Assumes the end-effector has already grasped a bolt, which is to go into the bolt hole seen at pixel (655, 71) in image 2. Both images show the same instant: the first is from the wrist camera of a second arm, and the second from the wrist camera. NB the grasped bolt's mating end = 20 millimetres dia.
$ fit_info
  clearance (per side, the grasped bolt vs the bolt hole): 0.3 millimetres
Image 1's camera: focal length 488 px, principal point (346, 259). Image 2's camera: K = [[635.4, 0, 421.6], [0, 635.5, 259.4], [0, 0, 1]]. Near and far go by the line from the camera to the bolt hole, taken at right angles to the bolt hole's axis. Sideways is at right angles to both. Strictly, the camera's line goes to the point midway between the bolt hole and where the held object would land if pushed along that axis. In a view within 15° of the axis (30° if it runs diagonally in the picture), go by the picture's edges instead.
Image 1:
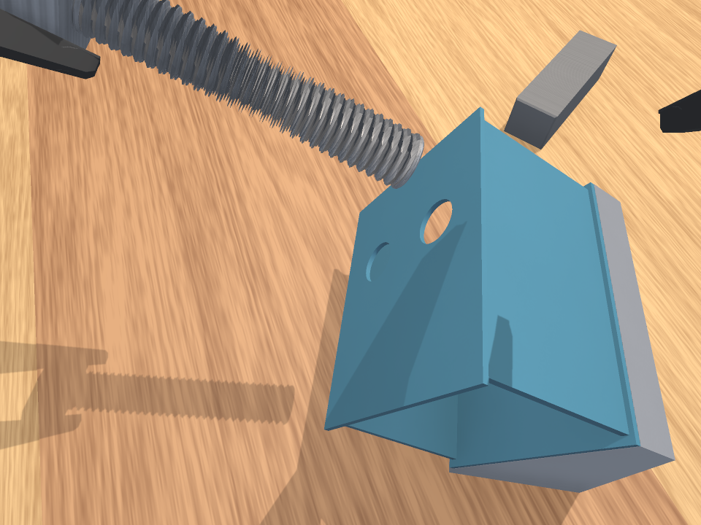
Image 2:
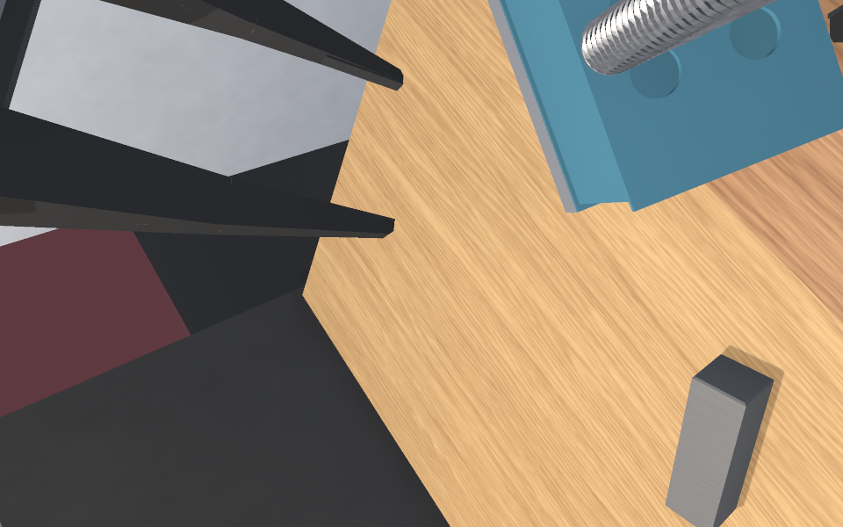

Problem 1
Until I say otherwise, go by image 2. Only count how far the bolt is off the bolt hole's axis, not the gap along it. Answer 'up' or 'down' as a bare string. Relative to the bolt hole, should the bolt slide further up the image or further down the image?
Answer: down

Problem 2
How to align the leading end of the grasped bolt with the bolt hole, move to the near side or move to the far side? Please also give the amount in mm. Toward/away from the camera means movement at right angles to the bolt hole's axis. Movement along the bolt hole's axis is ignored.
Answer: 26.8 mm to the far side

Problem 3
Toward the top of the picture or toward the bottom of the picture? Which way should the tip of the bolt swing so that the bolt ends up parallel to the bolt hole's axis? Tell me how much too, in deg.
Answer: 3° down

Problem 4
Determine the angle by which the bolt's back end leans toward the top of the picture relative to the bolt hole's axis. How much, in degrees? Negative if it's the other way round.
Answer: -3

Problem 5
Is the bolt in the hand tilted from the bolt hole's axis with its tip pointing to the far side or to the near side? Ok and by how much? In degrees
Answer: 5° to the near side

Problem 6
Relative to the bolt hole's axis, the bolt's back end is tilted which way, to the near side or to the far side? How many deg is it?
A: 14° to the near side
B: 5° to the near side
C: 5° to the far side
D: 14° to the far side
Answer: C
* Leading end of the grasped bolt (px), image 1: (408, 163)
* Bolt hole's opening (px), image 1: (435, 221)
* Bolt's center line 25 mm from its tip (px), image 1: (342, 129)
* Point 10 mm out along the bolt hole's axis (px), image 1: (416, 211)
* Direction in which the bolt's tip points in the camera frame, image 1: [0.88, 0.38, 0.28]
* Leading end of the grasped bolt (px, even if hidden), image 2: (607, 45)
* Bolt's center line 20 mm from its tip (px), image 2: (637, 28)
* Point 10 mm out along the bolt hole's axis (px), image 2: (667, 65)
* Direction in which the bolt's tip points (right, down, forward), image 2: [-0.16, -0.07, 0.99]
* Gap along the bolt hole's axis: 35.7 mm
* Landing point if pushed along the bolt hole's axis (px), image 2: (575, 70)
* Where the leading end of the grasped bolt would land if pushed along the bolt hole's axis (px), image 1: (487, 209)

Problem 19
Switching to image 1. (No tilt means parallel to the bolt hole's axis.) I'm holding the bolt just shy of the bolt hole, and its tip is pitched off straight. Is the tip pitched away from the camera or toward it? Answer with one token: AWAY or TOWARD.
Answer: TOWARD
